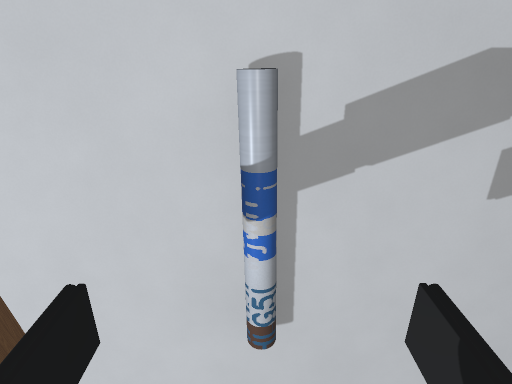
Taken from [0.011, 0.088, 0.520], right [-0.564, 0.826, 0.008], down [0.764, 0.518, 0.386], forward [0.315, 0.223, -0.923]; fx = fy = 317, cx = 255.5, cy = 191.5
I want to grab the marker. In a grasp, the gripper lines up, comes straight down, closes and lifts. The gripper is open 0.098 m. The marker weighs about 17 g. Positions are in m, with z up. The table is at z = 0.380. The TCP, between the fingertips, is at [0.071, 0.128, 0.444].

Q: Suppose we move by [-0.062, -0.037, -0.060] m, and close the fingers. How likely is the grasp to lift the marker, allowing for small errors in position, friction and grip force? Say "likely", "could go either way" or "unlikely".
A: likely

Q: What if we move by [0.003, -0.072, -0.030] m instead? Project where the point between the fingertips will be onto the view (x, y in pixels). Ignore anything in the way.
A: [76, 165]

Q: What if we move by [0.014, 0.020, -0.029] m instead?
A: [273, 303]

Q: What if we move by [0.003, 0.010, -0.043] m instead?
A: [268, 255]
